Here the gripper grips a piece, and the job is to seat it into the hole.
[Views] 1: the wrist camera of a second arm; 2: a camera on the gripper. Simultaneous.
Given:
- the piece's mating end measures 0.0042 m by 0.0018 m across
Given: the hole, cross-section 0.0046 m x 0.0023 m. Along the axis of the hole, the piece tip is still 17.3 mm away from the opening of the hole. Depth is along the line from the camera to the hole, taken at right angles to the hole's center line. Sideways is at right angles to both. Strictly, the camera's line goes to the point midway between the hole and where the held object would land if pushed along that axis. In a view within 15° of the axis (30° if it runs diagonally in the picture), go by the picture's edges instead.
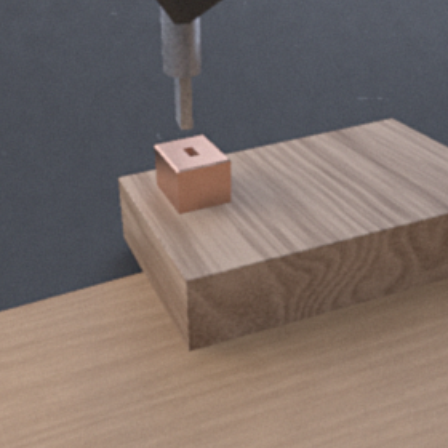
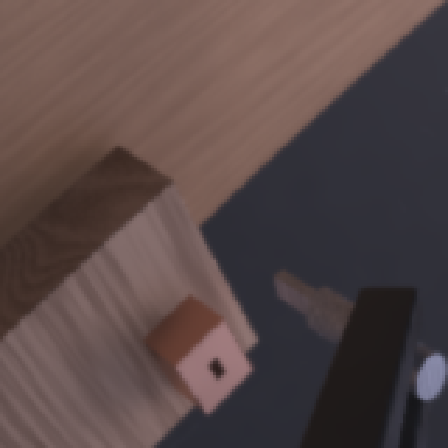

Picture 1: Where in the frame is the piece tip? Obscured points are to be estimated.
(184, 124)
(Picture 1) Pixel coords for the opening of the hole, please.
(191, 151)
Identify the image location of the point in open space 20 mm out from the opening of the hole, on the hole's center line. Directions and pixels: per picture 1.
(188, 60)
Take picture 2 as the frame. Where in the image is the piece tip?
(280, 283)
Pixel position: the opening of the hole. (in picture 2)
(217, 368)
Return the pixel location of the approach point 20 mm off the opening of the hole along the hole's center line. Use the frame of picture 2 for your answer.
(294, 425)
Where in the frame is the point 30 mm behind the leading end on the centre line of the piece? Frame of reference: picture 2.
(426, 374)
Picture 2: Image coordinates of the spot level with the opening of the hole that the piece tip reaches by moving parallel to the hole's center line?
(210, 237)
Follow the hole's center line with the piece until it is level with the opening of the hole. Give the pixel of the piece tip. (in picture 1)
(187, 214)
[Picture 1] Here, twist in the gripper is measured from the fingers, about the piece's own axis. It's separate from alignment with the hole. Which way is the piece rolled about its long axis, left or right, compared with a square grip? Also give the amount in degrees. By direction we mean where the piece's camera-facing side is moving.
Unclear from this view: probably between 15° left and 15° right. A closer look or another angle would help.
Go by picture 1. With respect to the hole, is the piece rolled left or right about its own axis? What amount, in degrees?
Hard to tell from this view: probably between 22° left and 8° right. A closer look or another angle would help.
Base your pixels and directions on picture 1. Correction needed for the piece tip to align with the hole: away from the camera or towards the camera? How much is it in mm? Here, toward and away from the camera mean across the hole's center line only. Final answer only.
Away, 25 mm
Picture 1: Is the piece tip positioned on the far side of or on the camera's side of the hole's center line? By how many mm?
Camera's side, 25 mm
